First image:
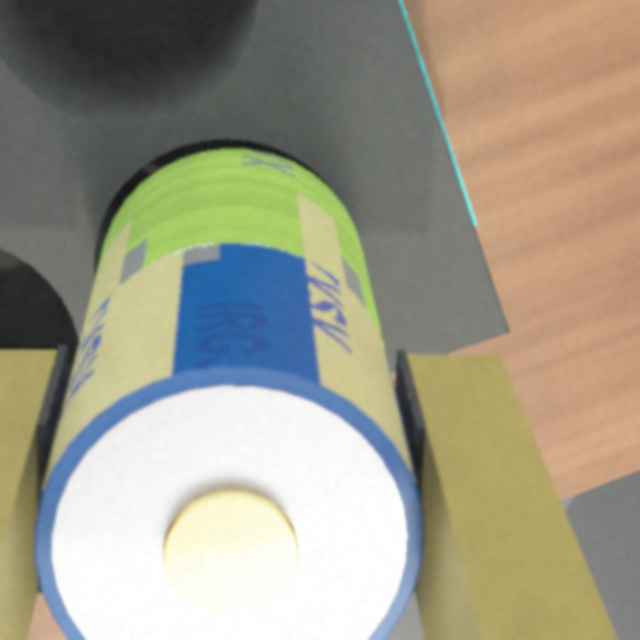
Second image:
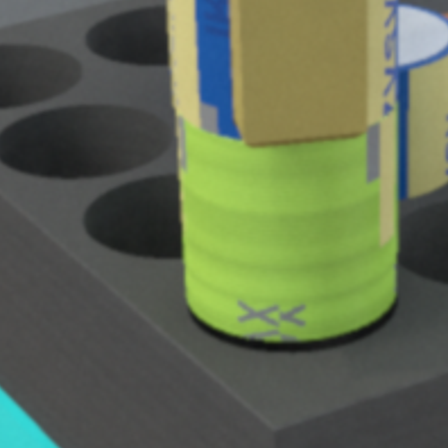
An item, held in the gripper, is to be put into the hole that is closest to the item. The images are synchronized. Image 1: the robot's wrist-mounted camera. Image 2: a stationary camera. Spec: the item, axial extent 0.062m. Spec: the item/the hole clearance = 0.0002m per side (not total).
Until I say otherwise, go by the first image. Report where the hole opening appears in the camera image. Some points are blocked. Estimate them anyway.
[225, 264]

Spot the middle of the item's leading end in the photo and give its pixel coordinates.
[232, 273]

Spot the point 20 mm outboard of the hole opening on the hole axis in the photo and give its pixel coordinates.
[224, 329]

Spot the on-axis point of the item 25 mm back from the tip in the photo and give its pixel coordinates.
[232, 360]

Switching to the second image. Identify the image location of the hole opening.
[292, 301]

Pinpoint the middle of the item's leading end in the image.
[291, 291]

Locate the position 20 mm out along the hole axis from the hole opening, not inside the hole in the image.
[290, 184]

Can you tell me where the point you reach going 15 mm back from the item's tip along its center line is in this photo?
[289, 204]

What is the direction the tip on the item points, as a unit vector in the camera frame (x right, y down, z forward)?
[0.05, 0.83, 0.56]

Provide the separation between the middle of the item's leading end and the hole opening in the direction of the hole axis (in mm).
2.2 mm

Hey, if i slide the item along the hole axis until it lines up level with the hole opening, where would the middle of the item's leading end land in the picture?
[291, 303]

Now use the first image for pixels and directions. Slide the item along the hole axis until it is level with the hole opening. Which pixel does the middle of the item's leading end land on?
[233, 266]

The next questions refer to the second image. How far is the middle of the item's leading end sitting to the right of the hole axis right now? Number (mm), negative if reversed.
-0.2

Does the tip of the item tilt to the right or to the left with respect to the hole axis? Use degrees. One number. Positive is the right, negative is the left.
0

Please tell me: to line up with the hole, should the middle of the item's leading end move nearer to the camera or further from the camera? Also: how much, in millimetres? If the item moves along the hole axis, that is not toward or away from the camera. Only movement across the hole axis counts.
Further, 1.0 mm

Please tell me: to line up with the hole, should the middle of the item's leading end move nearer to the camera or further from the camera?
Further

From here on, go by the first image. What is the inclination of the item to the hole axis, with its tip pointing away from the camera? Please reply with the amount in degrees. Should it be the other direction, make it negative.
0
